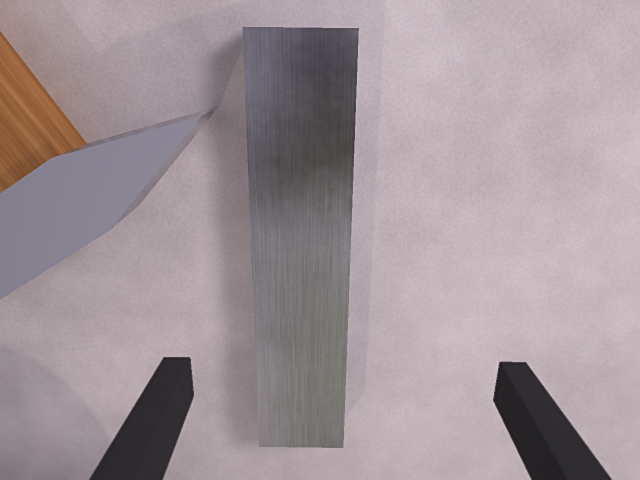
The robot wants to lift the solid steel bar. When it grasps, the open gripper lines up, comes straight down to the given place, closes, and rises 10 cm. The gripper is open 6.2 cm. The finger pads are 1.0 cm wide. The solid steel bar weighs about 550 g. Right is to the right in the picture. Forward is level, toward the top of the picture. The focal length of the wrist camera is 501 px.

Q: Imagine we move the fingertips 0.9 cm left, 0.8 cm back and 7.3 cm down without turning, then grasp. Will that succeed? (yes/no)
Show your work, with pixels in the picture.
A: Open fingertips: (218, 267) and (397, 270)
Their height above the table: 1.0 cm
Way in: clear.
The fingers overlap it by 0.4 cm from their tips.
Width at the pads: 3.2 cm
Once gripped, the pads press on it head-on.
Weight: about 550 g
Center of mass: (301, 262), 0.1 cm horizontally from the middle of where it's gripped
The pads can hold that.
Answer: yes

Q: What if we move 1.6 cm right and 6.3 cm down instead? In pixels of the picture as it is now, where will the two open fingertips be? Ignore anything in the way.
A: (288, 257) and (481, 260)

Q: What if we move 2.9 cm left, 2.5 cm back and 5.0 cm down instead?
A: (146, 345) and (343, 348)

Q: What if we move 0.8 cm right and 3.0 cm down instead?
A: (252, 306) and (490, 309)

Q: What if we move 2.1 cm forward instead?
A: (182, 286) and (509, 291)
